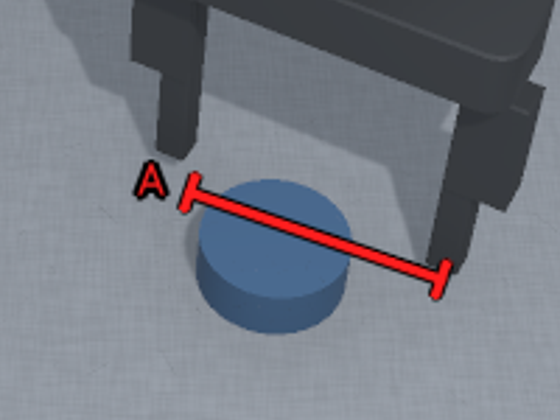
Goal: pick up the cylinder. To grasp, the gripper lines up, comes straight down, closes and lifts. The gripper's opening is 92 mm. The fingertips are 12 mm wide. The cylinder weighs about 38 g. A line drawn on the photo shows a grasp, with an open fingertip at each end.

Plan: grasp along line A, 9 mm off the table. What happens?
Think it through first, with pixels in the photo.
Open fingertips: (189, 192) and (441, 279)
Way in: clear.
The fingers overlap it by 11 mm from their tips.
They meet a corner or a slope.
That's too steep for friction to hold.
Answer: It slips out of the fingers as they lift.
